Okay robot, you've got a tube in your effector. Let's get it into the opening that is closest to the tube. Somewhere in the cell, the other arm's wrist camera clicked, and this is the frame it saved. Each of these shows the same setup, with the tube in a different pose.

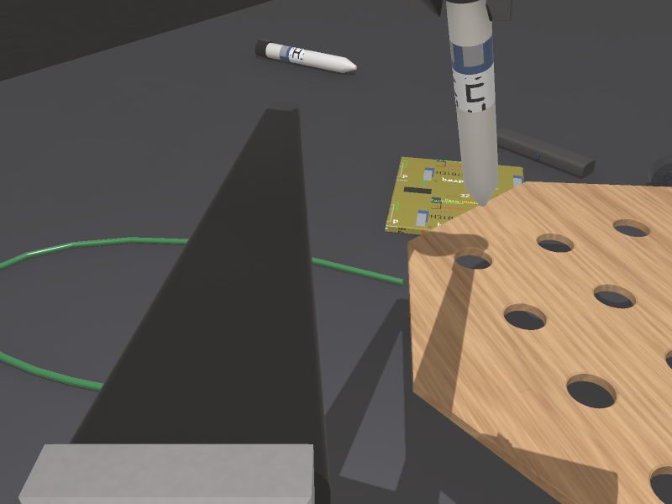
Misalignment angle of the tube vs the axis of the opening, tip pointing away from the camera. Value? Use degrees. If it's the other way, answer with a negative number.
18
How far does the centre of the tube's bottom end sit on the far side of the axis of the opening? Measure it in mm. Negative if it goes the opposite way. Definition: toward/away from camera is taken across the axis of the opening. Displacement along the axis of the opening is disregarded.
5.5
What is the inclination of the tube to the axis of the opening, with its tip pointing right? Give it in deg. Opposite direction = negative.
9
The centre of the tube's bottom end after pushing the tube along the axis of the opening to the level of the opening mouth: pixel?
(475, 250)

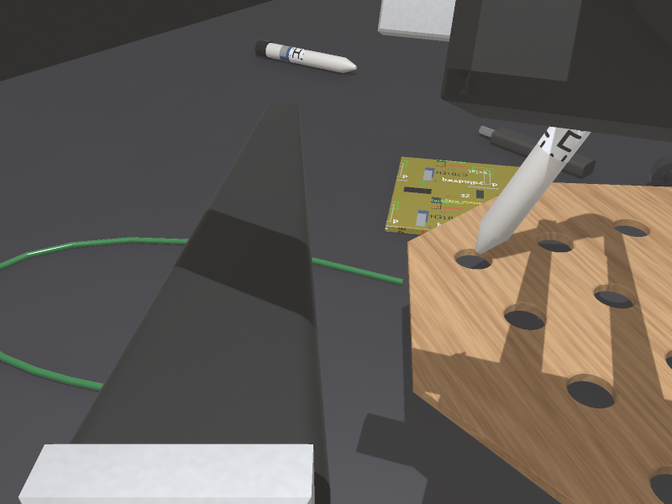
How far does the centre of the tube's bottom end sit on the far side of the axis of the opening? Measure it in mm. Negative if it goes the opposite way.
4.1
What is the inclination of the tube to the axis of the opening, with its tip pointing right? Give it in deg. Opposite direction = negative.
-25
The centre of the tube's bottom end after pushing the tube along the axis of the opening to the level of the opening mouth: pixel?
(478, 253)
